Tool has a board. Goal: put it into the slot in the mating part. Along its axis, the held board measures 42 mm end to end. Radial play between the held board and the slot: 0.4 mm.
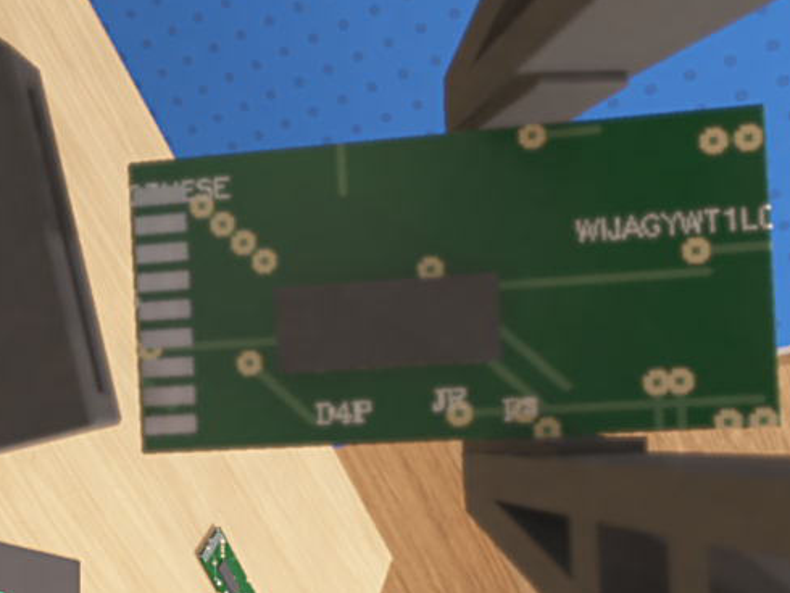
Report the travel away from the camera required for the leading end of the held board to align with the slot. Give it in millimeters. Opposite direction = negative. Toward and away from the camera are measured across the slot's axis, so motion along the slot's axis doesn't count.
-5
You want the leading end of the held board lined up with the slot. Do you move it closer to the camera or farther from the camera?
closer
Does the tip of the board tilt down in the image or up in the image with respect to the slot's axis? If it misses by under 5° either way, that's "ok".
up
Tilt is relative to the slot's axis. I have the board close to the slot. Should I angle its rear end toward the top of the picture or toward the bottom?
Top
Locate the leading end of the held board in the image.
(136, 309)
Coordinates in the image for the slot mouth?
(67, 236)
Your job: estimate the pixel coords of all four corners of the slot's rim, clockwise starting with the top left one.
(25, 78), (36, 87), (108, 391), (98, 391)
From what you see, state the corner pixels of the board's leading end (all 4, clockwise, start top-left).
(126, 162), (131, 167), (145, 453), (140, 454)
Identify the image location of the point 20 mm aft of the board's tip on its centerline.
(425, 289)
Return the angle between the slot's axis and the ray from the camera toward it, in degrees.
75
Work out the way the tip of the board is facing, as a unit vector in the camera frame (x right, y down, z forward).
[-0.98, 0.05, 0.19]
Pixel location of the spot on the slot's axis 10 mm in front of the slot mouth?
(211, 194)
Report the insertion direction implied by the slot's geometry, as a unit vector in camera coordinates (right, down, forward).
[-0.95, 0.24, 0.21]
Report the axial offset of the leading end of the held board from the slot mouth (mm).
2
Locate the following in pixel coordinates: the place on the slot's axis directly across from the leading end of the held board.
(96, 227)
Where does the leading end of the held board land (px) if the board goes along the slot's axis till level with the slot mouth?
(109, 316)
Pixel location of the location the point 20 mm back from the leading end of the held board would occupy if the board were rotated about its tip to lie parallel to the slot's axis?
(417, 233)
